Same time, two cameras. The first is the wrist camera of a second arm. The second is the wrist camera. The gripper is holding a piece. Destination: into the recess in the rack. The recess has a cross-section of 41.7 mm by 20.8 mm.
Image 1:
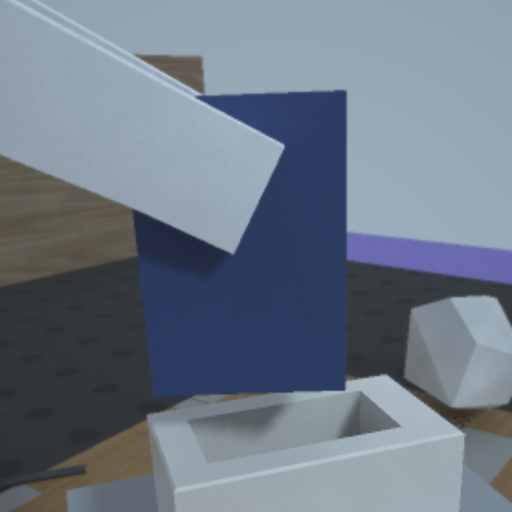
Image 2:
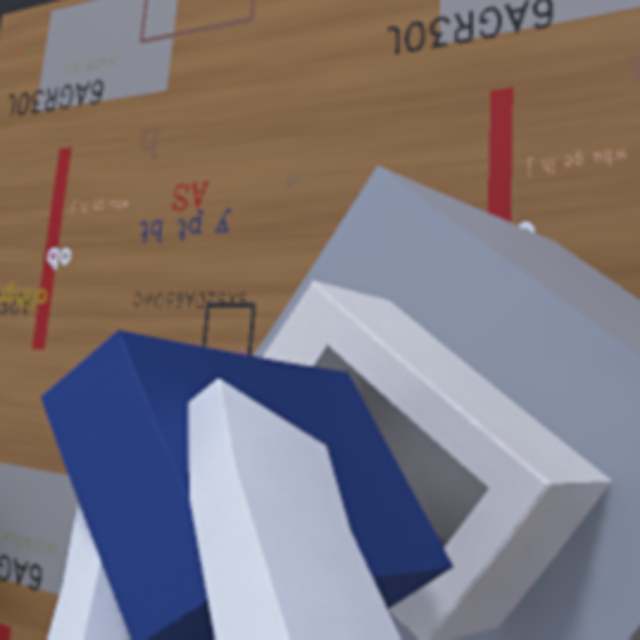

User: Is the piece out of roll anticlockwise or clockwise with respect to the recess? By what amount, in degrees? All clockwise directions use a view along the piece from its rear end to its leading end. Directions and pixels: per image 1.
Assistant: clockwise, 18°
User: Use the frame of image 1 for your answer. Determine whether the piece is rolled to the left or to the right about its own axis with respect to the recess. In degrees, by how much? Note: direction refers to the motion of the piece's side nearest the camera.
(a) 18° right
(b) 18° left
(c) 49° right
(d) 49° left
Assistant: b
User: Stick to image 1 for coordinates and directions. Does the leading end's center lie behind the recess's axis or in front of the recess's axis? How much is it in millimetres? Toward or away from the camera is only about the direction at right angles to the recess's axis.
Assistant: in front, 1.5 mm
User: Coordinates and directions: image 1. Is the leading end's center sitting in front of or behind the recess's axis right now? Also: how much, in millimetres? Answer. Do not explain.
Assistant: in front, 1.5 mm
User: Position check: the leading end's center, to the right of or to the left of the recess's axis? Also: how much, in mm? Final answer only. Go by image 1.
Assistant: left, 8.1 mm
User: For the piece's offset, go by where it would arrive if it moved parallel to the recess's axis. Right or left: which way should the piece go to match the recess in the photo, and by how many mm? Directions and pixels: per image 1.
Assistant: Right, 8.1 mm
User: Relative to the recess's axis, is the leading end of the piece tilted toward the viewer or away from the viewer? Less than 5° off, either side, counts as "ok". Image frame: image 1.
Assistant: ok
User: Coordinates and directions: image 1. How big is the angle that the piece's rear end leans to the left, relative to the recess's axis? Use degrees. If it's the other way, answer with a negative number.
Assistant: 0
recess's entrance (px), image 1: [292, 423]
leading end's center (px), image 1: [251, 377]
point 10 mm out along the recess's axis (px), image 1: [290, 380]
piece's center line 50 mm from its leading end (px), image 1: [237, 119]
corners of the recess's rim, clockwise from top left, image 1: [187, 420], [360, 390], [402, 426], [208, 464]
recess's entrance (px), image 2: [370, 460]
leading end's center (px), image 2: [361, 494]
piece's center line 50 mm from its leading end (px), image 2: [146, 487]
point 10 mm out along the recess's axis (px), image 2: [338, 458]
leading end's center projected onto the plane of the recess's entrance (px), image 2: [399, 494]
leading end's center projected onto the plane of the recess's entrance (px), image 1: [254, 428]
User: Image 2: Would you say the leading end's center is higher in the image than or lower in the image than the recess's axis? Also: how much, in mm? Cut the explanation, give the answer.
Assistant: lower, 5.8 mm
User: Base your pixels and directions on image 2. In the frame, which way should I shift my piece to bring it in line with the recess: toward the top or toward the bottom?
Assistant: top
